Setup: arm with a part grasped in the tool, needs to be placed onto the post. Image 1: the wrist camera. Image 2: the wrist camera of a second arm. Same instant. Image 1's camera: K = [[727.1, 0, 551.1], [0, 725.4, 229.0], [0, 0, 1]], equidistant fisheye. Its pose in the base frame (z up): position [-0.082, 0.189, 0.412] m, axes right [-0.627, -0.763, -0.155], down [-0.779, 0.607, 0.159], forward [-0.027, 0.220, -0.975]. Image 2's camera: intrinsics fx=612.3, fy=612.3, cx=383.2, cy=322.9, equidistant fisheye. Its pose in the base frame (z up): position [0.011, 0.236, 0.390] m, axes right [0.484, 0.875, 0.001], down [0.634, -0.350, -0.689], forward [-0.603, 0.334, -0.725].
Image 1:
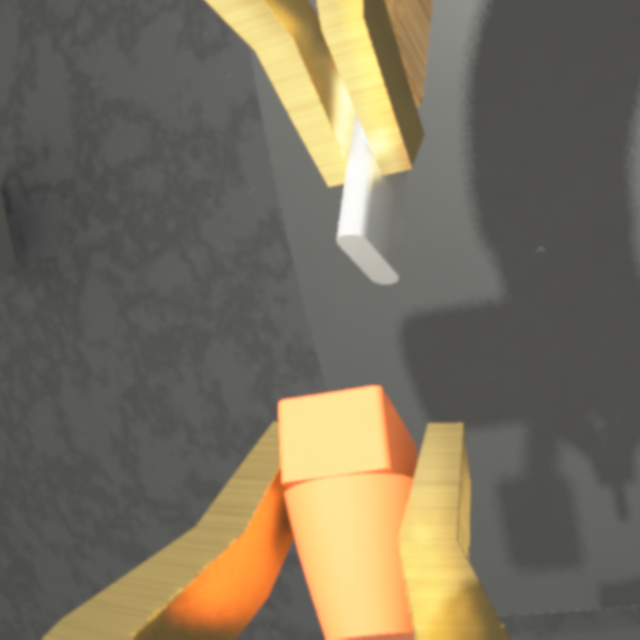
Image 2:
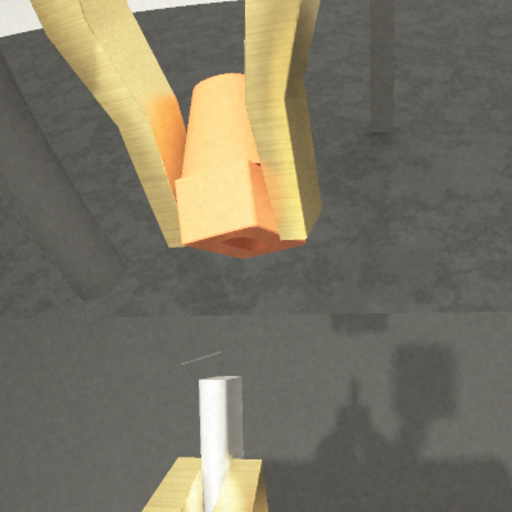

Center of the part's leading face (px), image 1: (352, 425)
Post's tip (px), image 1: (368, 260)
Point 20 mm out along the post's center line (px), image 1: (359, 365)
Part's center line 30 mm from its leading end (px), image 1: (372, 601)
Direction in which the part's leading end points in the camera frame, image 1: [-0.20, -0.80, 0.57]
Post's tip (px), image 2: (221, 378)
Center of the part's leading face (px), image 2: (248, 244)
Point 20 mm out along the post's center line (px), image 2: (221, 278)
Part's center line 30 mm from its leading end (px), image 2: (231, 115)
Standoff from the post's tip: 27.9 mm
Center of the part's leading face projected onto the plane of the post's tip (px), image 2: (248, 376)
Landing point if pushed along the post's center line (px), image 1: (364, 280)

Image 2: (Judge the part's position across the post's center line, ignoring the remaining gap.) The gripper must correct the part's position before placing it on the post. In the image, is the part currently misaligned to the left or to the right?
To the right

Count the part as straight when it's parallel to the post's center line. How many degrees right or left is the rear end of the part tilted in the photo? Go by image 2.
9° left.

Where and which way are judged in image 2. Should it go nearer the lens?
Yes

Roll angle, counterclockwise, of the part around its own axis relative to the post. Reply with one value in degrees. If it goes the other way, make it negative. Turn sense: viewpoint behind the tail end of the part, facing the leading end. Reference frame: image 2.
-13
